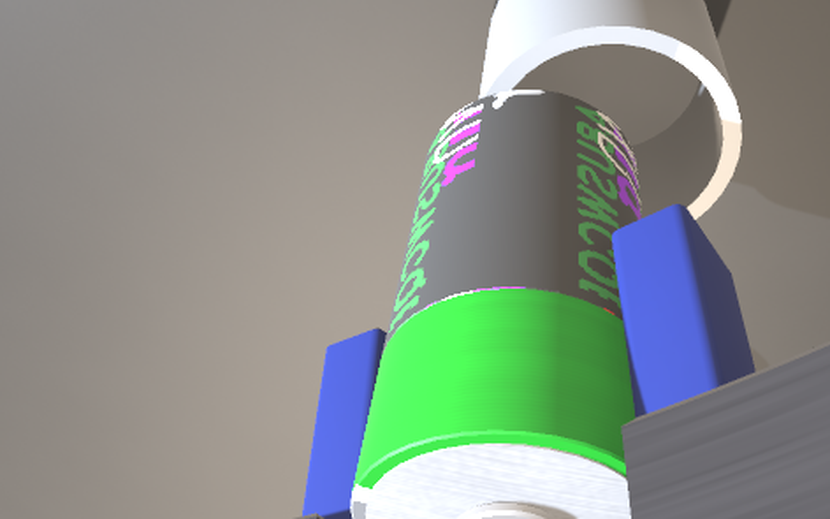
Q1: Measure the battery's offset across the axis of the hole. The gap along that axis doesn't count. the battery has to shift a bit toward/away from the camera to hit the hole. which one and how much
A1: toward, 2.5 mm

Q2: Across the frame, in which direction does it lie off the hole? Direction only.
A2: left

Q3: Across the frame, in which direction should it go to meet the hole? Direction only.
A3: right
